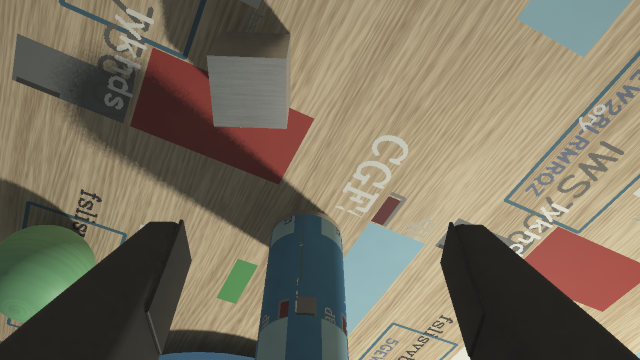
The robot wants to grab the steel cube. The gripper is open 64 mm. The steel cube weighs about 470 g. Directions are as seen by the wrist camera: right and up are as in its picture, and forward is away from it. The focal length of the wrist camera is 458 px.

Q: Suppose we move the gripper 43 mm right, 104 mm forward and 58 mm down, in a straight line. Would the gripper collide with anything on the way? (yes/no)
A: no
